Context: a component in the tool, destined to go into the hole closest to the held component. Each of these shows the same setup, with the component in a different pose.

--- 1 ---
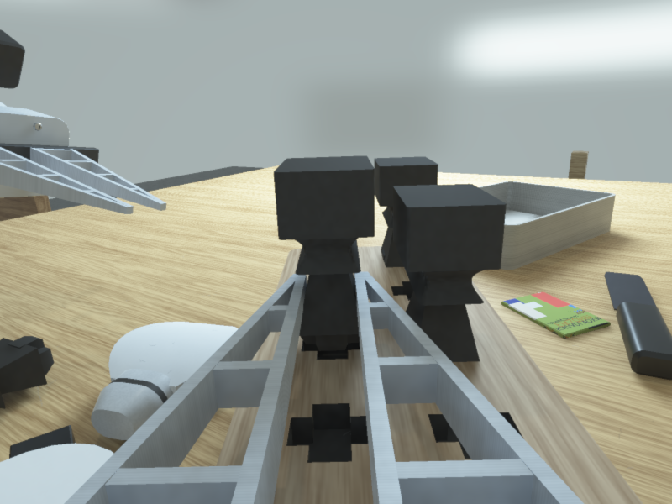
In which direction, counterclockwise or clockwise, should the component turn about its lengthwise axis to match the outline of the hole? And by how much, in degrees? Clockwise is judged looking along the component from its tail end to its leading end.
0 degrees
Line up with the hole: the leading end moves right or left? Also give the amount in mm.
0 mm
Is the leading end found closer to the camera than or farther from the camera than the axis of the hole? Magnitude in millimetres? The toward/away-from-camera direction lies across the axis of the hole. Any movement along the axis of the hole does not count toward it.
0 mm
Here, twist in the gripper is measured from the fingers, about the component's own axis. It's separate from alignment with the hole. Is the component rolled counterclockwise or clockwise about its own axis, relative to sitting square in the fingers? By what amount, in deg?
0 degrees
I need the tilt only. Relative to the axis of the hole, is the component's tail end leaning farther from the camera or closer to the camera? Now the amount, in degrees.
0 degrees
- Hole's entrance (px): (332, 342)
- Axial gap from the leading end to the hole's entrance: 2 mm

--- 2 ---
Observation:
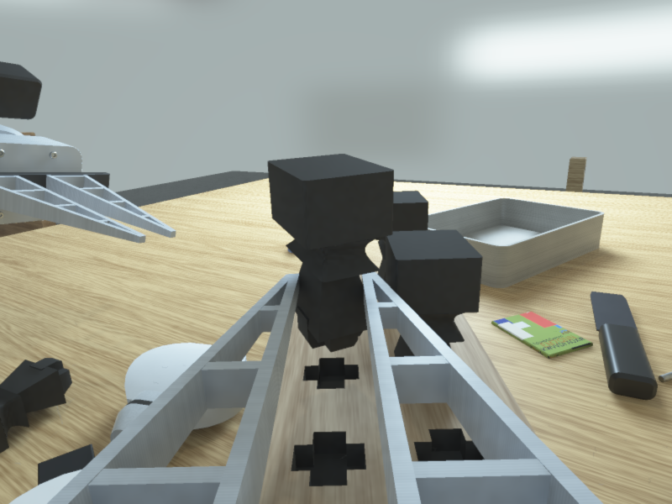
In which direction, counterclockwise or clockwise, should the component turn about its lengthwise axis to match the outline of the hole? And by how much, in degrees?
Clockwise, 24 degrees
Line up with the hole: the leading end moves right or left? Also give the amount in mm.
Left, 1 mm
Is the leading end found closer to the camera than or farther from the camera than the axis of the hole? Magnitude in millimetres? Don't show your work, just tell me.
Closer, 10 mm
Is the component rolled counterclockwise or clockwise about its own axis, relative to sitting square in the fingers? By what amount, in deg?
Counterclockwise, 24 degrees
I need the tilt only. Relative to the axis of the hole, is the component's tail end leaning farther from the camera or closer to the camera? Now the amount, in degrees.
Closer, 4 degrees
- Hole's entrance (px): (331, 372)
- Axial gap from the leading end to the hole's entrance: 20 mm

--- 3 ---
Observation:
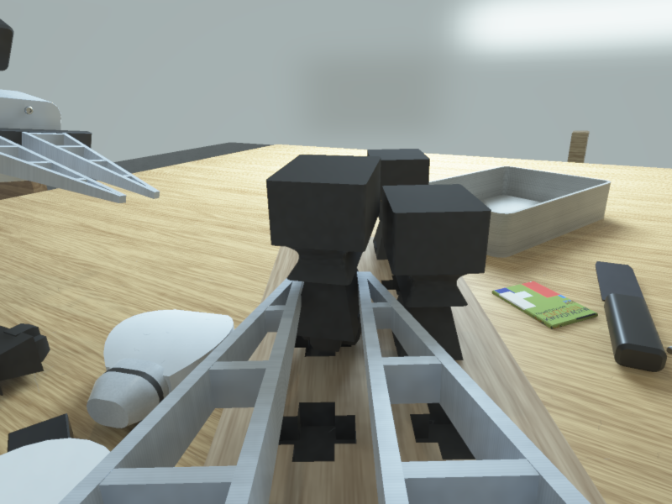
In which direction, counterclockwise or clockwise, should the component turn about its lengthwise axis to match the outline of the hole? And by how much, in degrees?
Counterclockwise, 12 degrees
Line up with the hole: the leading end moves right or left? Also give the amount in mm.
Left, 4 mm
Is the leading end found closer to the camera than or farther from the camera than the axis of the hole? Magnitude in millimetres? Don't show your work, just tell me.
Closer, 1 mm
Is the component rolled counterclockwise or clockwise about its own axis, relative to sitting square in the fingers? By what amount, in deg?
Clockwise, 12 degrees
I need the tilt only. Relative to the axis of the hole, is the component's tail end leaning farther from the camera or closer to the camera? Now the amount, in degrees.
Closer, 3 degrees
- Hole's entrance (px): (321, 339)
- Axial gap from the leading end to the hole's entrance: 2 mm

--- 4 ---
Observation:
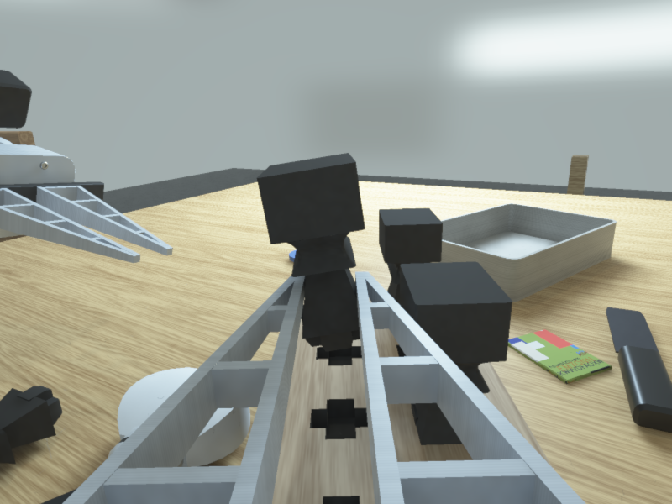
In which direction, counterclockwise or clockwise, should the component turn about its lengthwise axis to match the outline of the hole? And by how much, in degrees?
Clockwise, 2 degrees
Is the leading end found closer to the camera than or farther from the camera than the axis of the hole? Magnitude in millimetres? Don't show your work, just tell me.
Farther, 5 mm
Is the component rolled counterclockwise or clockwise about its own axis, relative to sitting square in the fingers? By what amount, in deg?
Counterclockwise, 2 degrees
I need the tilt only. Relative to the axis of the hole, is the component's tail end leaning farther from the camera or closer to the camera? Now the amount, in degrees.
Farther, 1 degree
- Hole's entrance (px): (340, 417)
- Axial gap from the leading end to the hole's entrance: 27 mm

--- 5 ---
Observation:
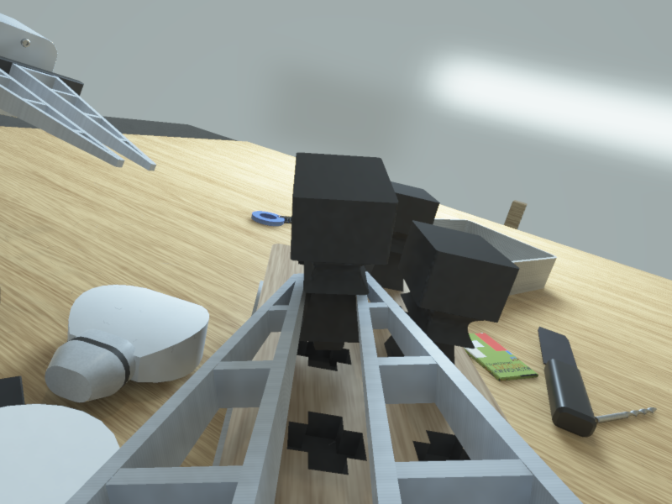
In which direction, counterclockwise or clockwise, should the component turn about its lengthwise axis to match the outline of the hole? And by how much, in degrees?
Clockwise, 1 degree
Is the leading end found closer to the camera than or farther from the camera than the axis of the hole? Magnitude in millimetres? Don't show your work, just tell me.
0 mm
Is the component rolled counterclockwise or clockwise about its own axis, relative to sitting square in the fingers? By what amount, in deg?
Counterclockwise, 3 degrees
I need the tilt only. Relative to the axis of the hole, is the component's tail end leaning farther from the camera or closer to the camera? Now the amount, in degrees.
Closer, 14 degrees
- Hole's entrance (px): (322, 351)
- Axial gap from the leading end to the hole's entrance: 8 mm

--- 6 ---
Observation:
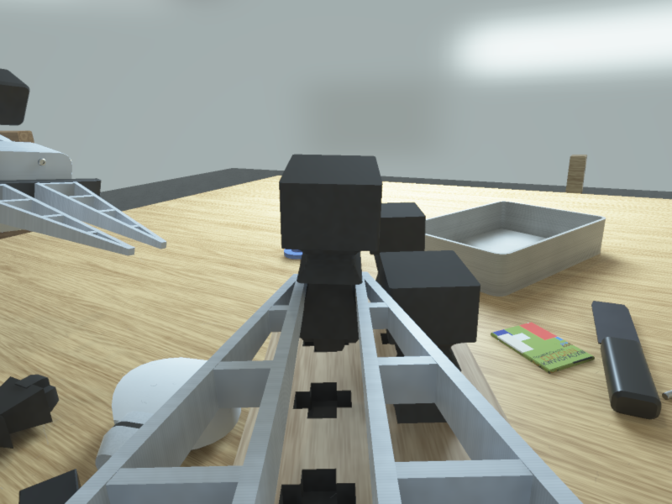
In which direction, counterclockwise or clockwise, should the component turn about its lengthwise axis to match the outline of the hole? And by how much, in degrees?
Counterclockwise, 1 degree
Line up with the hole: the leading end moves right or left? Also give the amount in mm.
Left, 3 mm
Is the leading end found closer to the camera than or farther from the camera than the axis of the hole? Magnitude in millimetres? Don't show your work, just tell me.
0 mm
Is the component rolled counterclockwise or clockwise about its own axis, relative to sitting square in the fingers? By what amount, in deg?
Clockwise, 1 degree
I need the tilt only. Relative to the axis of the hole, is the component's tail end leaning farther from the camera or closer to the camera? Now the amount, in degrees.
Closer, 7 degrees
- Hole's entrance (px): (322, 399)
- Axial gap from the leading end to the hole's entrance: 25 mm

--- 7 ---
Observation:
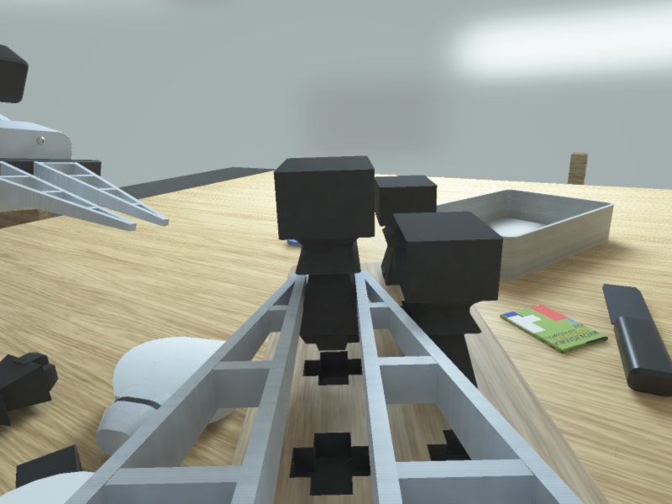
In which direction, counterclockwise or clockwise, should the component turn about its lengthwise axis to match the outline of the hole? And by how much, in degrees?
0 degrees
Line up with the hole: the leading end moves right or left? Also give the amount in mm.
0 mm
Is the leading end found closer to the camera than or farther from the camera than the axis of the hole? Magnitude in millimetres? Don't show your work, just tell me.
0 mm
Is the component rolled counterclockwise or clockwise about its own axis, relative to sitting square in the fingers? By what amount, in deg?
0 degrees
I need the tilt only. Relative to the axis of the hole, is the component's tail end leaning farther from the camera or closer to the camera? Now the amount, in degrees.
0 degrees
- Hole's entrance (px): (333, 367)
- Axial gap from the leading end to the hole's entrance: 11 mm

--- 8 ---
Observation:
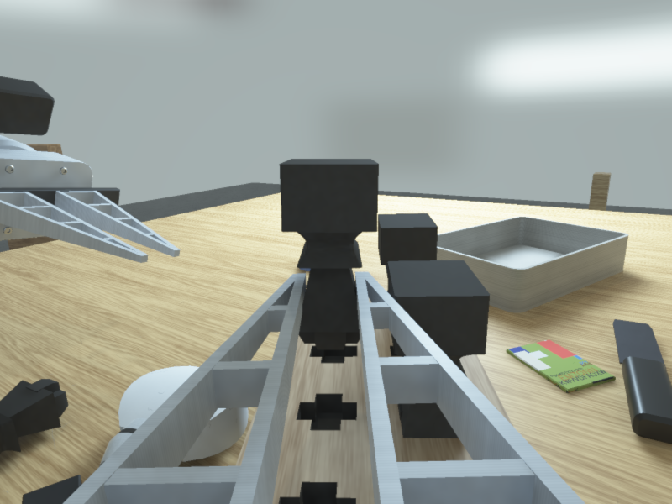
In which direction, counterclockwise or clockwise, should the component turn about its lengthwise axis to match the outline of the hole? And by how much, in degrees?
Clockwise, 2 degrees
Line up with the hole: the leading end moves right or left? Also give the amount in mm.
Left, 2 mm
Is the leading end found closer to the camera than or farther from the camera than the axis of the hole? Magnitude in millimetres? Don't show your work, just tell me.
0 mm
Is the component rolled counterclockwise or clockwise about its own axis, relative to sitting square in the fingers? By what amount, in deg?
0 degrees
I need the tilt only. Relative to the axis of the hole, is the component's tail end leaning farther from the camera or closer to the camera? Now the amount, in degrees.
Farther, 2 degrees
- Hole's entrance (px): (327, 410)
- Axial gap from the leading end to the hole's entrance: 27 mm
